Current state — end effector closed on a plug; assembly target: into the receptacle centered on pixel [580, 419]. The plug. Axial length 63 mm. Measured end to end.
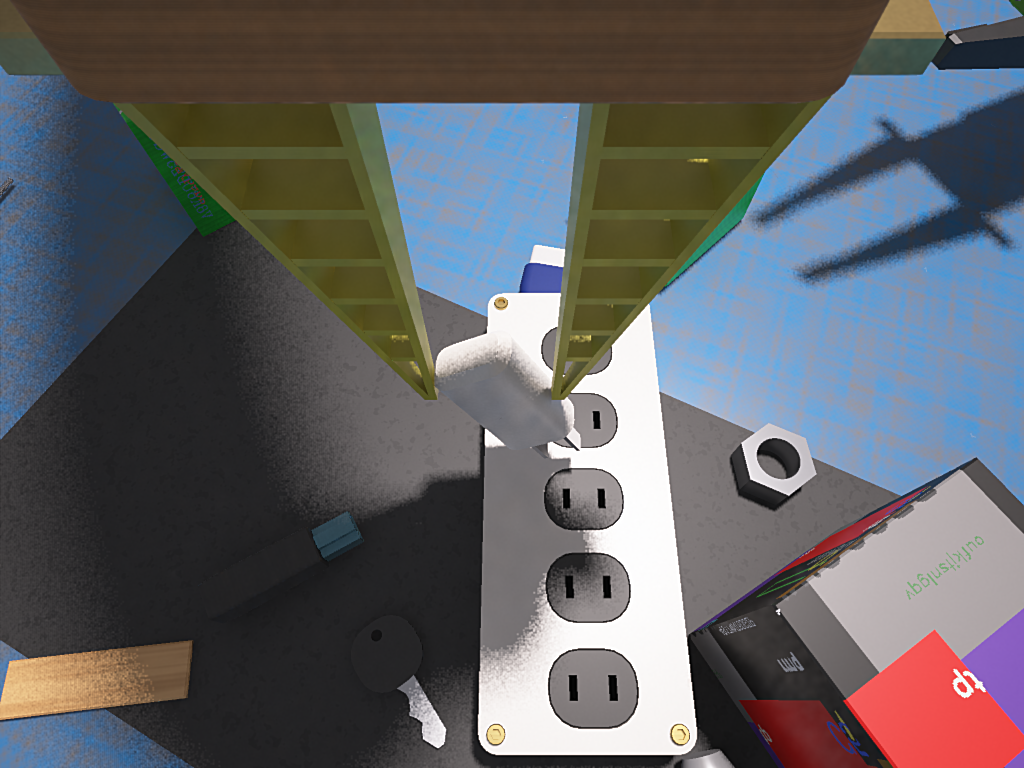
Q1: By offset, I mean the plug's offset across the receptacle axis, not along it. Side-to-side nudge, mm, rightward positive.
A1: 4 mm
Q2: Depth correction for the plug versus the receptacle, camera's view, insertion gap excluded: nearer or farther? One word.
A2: farther
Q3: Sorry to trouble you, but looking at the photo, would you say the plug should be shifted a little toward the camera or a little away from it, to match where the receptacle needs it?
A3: away
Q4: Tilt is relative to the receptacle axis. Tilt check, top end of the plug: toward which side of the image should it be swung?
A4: Right
